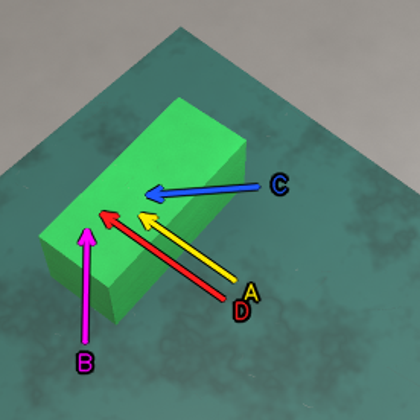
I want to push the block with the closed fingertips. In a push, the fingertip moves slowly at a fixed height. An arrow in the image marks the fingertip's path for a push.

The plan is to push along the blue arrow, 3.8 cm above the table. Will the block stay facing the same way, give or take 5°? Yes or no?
No
